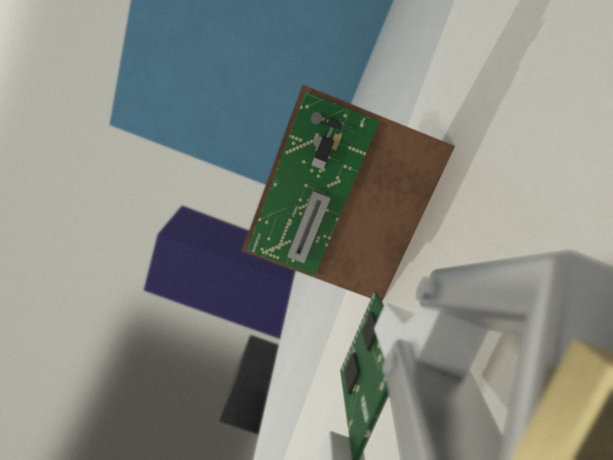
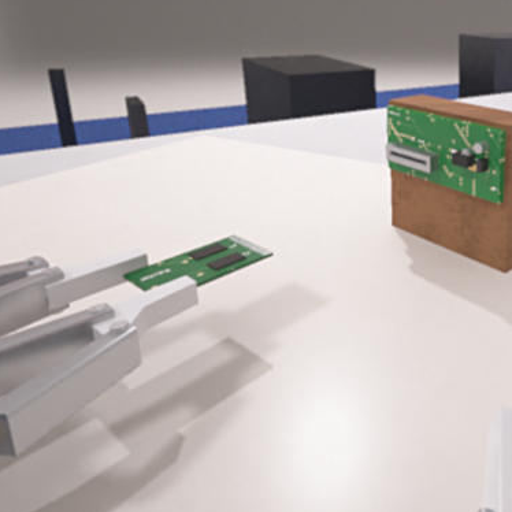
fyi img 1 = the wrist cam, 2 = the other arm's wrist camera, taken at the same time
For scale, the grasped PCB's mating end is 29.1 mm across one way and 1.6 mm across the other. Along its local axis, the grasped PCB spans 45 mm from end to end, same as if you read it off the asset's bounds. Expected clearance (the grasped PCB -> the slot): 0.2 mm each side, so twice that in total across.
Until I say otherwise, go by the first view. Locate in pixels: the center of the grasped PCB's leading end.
(358, 332)
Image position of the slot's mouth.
(308, 228)
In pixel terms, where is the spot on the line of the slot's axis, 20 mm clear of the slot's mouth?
(307, 239)
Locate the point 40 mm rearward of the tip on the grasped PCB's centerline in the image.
(376, 398)
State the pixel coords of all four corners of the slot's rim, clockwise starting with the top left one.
(317, 200), (321, 202), (300, 254), (296, 253)
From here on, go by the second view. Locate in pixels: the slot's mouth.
(407, 158)
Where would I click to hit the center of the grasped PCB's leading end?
(253, 244)
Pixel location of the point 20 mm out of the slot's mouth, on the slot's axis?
(379, 166)
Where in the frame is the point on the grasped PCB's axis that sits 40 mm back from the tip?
(155, 282)
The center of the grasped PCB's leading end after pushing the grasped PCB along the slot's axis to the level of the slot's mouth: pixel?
(403, 191)
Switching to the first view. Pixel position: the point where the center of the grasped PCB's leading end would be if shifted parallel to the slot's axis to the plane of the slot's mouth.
(344, 247)
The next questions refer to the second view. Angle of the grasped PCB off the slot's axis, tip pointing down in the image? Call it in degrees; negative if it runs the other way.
-1
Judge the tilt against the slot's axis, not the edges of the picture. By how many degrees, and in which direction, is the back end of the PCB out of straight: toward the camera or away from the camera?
5°, toward the camera
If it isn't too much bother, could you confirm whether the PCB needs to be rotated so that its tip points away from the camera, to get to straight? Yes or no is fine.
No
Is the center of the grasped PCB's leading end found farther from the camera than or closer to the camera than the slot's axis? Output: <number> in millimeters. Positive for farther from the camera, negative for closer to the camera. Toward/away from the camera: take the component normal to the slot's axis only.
+11.6
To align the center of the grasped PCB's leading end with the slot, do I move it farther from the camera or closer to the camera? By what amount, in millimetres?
Closer, 11.6 mm
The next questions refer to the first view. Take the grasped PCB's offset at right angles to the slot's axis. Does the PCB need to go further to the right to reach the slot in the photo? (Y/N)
N
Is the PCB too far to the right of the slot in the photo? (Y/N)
Y
